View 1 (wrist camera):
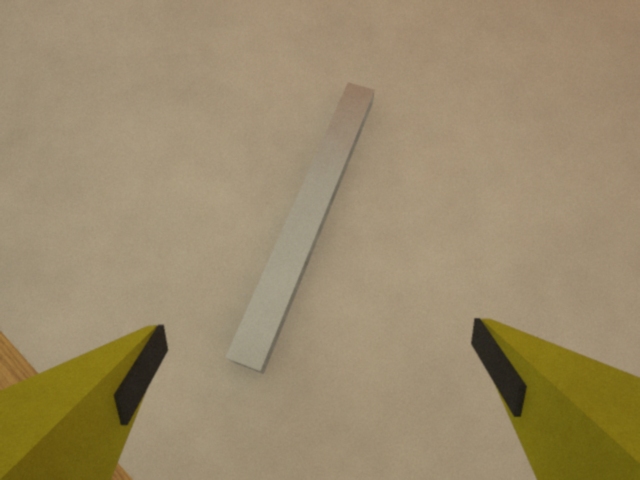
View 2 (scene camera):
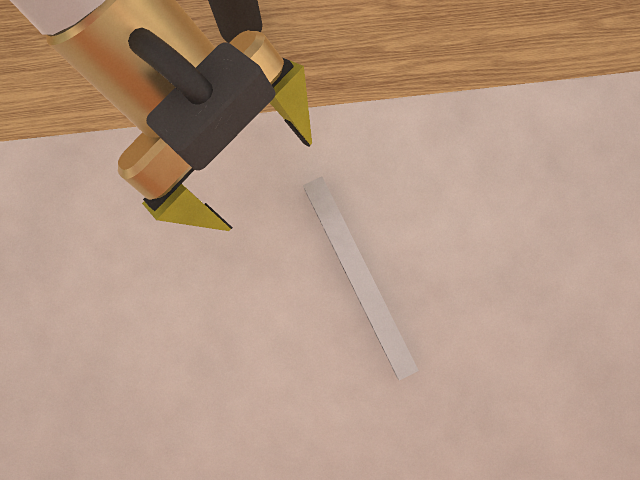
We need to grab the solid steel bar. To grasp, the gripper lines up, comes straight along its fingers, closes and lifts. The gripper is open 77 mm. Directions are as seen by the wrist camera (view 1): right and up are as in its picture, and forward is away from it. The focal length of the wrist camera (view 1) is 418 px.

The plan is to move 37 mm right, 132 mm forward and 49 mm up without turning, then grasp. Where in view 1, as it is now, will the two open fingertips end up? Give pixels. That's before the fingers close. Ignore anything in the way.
(316, 196) and (452, 193)

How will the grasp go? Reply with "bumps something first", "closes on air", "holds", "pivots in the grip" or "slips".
bumps something first

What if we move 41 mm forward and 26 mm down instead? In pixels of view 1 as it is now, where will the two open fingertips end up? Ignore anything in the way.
(209, 385) and (429, 380)

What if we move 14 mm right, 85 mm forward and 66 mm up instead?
(265, 148) and (435, 144)

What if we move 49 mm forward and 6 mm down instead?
(215, 322) and (423, 318)

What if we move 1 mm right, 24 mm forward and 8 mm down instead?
(198, 344) and (447, 339)
